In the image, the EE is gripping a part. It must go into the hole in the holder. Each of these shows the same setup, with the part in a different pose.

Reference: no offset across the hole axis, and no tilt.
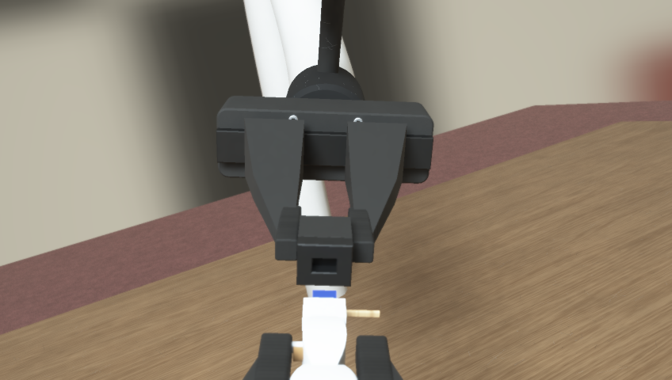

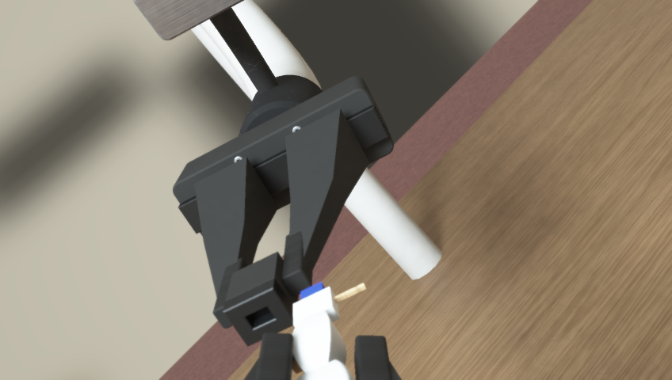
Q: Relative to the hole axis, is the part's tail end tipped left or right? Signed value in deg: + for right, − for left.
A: 3.1
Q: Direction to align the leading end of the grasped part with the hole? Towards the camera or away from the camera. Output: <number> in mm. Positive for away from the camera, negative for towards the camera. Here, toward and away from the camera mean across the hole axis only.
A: 15
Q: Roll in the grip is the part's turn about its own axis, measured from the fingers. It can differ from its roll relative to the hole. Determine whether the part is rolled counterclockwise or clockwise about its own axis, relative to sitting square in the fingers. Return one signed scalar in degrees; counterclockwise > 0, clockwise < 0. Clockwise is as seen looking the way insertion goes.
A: 29.6
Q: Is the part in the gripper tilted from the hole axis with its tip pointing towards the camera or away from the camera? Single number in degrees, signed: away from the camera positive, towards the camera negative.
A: -1.9
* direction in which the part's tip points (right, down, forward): [-0.08, -0.41, 0.91]

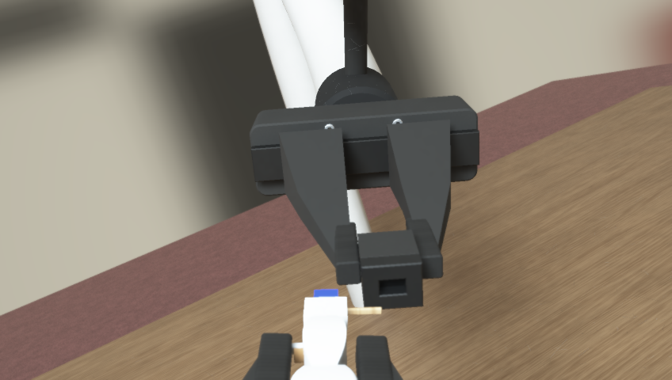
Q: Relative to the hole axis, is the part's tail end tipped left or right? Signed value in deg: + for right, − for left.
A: -0.8
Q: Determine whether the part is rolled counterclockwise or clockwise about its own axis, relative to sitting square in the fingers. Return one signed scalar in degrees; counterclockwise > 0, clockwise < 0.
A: 3.8
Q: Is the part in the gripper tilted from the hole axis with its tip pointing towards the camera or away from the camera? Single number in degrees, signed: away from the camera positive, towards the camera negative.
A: -0.7
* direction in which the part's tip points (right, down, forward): [0.00, -0.36, 0.93]

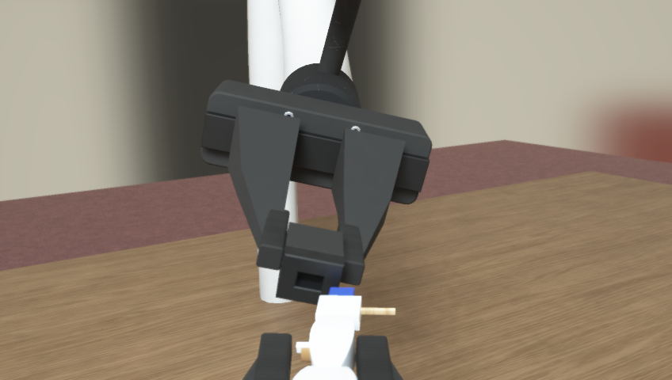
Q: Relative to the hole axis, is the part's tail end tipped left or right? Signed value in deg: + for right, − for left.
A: -7.1
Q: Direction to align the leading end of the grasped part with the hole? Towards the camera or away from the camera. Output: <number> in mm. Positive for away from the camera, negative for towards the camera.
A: -2
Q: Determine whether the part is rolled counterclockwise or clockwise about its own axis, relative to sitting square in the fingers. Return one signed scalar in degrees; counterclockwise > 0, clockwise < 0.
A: 5.7
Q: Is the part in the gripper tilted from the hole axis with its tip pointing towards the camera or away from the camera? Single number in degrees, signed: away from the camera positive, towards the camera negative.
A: -2.6
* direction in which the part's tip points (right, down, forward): [0.11, -0.39, 0.91]

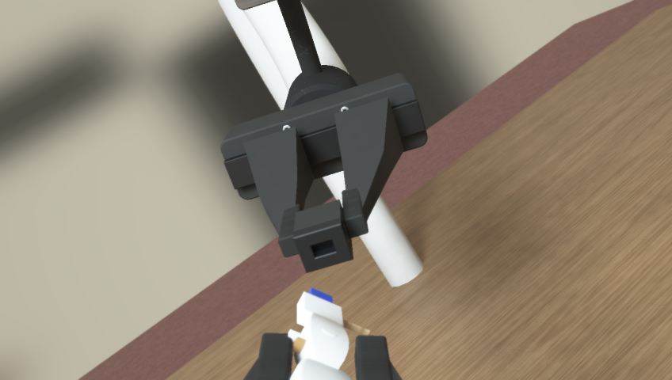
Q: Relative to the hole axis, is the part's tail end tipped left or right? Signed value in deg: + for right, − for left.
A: 2.0
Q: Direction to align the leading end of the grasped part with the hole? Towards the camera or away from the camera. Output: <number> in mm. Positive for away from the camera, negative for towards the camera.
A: 4
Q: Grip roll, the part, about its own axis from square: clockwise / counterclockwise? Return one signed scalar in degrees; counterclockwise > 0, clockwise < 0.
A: -24.6
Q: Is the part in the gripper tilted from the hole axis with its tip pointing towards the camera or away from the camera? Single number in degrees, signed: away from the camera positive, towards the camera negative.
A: 0.8
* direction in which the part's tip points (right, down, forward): [-0.05, -0.34, 0.94]

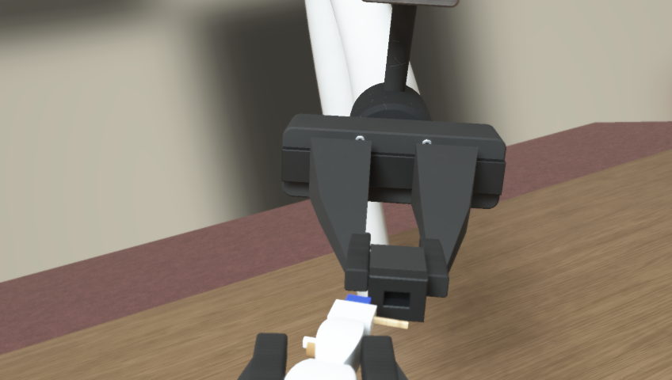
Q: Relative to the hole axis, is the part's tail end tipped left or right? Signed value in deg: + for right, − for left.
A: -9.5
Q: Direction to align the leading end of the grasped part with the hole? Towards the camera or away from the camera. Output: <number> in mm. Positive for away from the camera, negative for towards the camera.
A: 4
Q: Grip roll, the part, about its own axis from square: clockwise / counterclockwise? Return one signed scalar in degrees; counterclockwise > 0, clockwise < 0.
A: -0.3
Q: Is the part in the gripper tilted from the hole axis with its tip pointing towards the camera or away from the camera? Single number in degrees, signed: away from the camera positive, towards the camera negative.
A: 2.2
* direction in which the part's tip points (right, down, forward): [0.24, -0.29, 0.93]

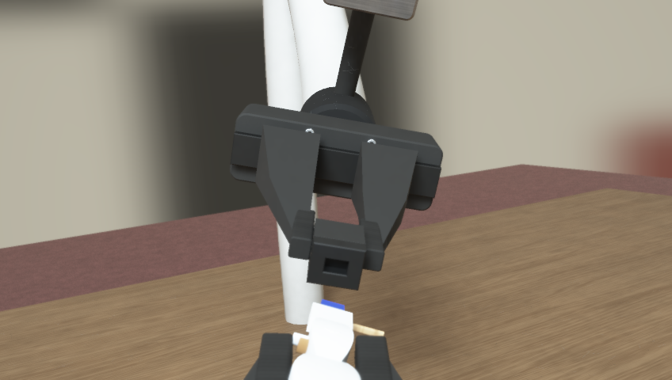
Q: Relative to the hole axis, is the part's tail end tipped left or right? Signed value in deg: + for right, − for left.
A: -1.7
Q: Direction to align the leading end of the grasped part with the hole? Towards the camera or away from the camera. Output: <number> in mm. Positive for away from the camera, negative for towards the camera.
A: -1
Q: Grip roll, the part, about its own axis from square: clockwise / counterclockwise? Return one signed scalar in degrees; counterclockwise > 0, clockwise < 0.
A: -13.7
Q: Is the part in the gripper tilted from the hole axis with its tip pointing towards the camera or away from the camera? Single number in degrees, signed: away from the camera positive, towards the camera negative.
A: 5.8
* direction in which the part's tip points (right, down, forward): [0.03, -0.20, 0.98]

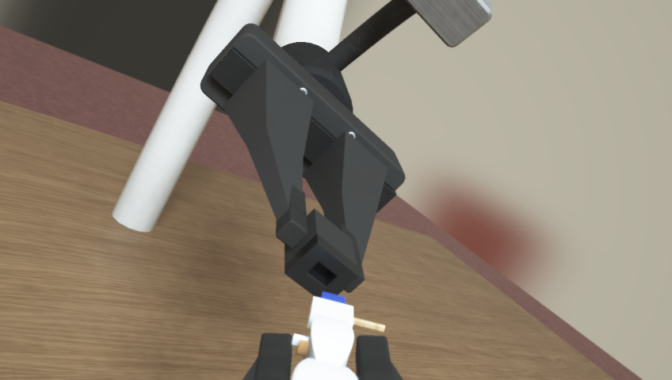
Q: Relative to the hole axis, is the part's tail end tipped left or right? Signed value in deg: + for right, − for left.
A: -5.9
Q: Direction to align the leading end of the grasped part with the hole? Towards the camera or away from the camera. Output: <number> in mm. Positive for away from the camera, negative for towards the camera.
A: -2
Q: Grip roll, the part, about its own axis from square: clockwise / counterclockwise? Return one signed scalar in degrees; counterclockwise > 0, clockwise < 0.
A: -12.6
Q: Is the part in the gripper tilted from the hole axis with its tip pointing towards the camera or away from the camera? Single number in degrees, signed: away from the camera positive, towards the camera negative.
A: 7.1
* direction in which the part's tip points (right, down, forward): [0.04, -0.30, 0.95]
